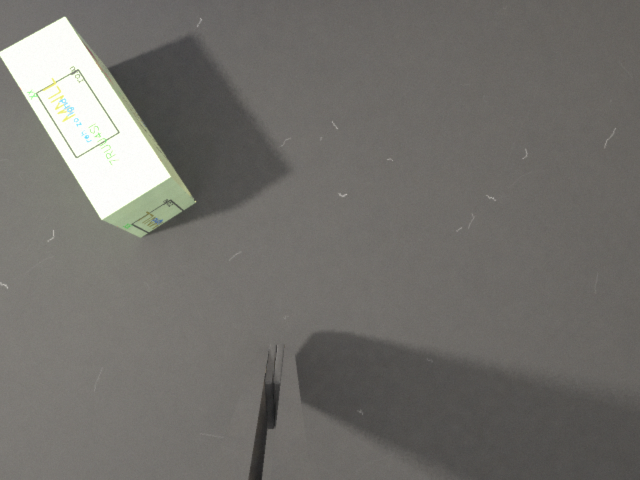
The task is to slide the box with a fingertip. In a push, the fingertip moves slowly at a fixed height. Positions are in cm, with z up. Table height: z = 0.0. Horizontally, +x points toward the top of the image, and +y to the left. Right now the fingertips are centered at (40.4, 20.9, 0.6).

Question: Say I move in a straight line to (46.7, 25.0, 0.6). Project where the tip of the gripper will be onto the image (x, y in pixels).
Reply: (158, 168)

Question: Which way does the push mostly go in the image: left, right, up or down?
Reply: up

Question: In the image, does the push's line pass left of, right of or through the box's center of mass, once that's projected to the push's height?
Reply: Right of it

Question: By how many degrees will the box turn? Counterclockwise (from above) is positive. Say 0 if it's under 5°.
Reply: 10

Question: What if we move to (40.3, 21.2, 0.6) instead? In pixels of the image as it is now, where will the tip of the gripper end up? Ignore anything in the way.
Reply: (267, 370)
